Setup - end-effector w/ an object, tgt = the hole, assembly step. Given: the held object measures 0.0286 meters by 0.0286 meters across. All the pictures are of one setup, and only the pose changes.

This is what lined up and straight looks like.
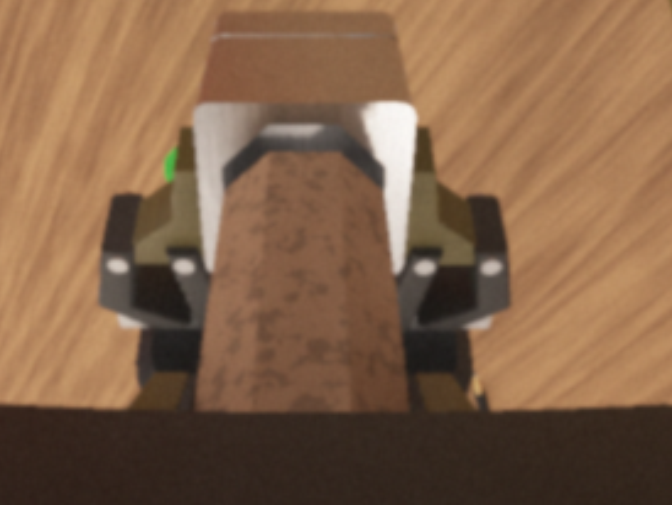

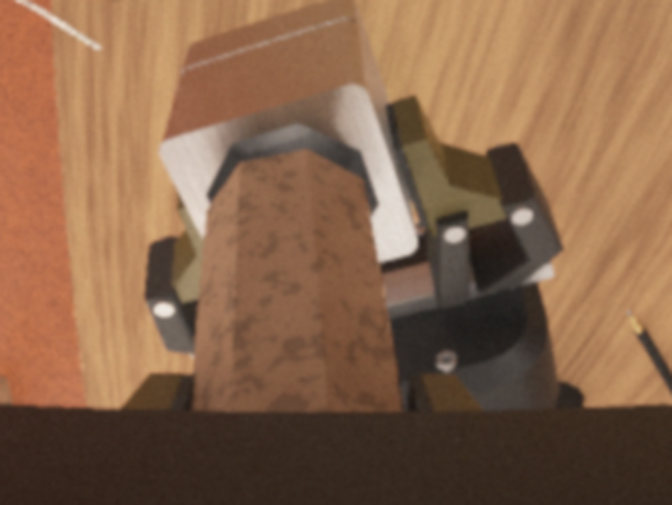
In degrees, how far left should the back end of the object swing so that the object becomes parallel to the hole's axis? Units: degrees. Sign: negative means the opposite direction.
3
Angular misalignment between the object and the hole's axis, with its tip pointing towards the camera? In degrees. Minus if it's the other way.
-1
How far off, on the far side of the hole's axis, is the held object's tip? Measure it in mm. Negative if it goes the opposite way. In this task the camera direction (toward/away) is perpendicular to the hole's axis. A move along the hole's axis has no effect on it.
0.0
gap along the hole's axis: 5.8 mm

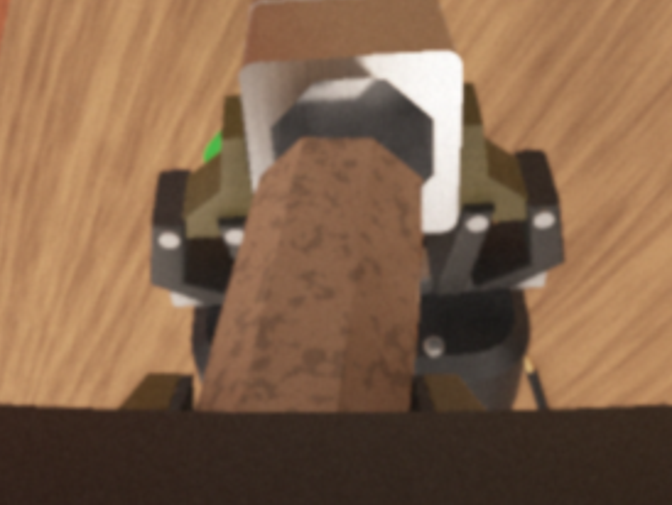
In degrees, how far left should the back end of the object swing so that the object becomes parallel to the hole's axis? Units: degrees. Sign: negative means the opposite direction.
-8
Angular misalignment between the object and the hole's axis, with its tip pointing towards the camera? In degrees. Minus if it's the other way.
5
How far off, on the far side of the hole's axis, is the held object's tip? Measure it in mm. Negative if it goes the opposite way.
2.8
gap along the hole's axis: 11.1 mm

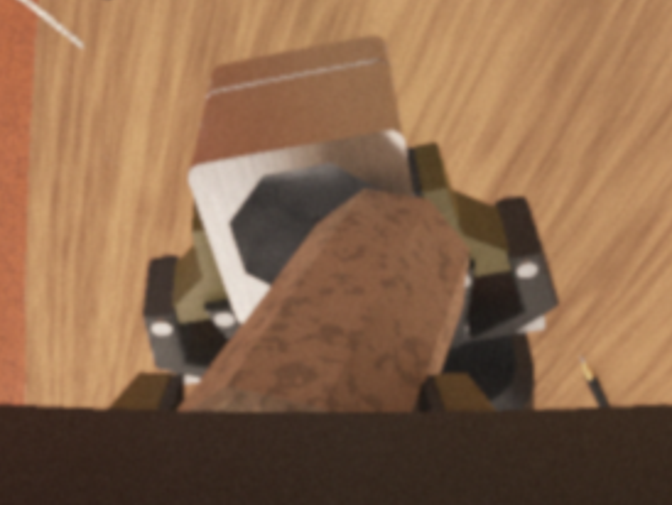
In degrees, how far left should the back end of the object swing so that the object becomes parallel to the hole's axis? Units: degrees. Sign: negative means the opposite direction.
-17
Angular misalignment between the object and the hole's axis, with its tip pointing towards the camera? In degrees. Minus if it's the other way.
-12
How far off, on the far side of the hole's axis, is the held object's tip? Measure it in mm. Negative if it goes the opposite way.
3.3
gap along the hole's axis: 5.1 mm

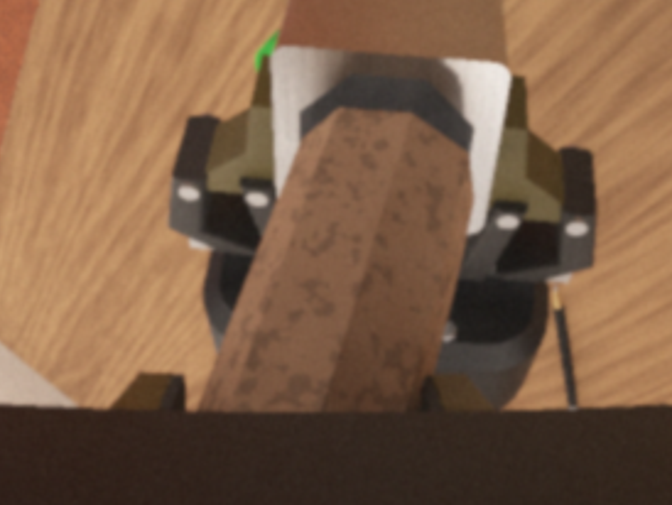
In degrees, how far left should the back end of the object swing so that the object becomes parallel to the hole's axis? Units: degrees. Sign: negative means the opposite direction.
-9
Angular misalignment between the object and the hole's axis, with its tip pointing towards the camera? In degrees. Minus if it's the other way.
10
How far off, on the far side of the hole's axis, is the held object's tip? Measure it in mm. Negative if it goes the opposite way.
-2.6
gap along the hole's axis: 7.6 mm

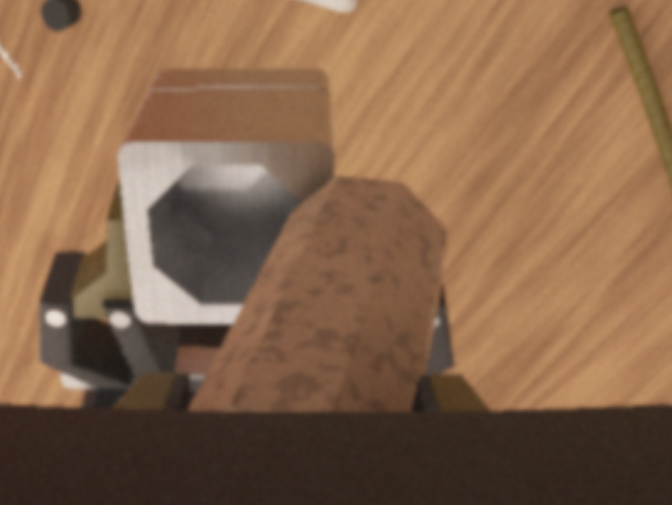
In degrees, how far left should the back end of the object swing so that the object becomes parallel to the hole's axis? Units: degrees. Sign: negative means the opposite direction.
-13
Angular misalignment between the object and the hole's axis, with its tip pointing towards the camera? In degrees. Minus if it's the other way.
1
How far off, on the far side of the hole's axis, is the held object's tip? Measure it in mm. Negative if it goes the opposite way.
-1.1
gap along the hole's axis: 3.4 mm

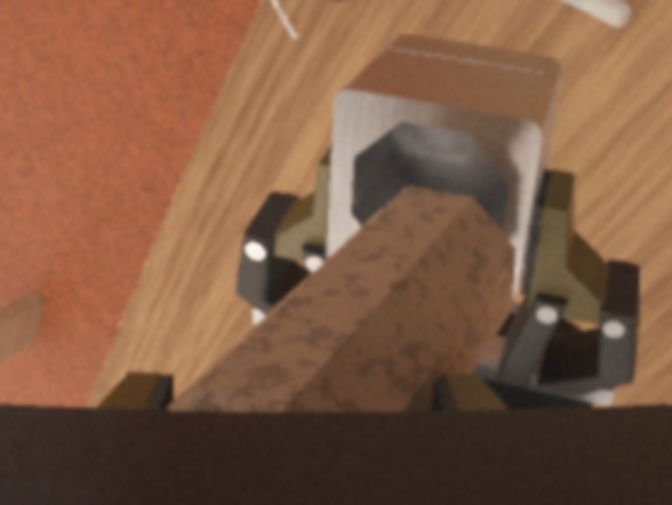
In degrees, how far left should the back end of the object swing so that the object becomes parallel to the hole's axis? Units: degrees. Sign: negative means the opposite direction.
-8
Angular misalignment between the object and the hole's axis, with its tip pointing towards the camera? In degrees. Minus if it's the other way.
3
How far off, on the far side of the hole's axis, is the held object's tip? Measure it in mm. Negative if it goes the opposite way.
3.3
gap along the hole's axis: 11.7 mm

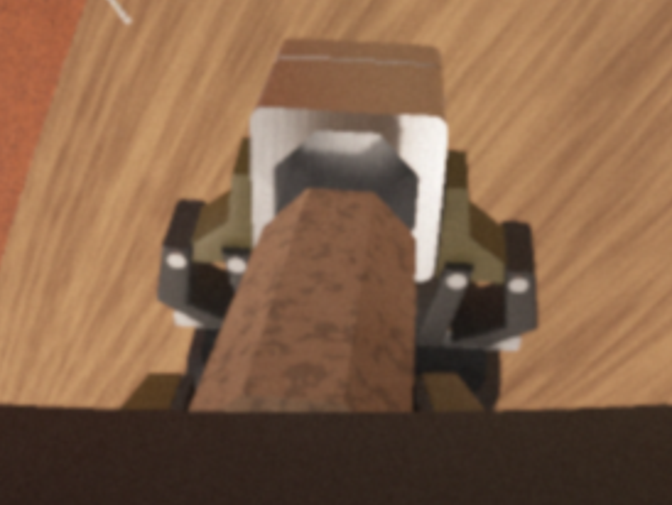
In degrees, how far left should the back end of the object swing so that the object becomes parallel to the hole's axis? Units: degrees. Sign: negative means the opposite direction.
-1
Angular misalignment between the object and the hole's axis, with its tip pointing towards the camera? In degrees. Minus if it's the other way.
-7
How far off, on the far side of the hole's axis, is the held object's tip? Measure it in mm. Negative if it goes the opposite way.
0.4
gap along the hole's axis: 21.9 mm
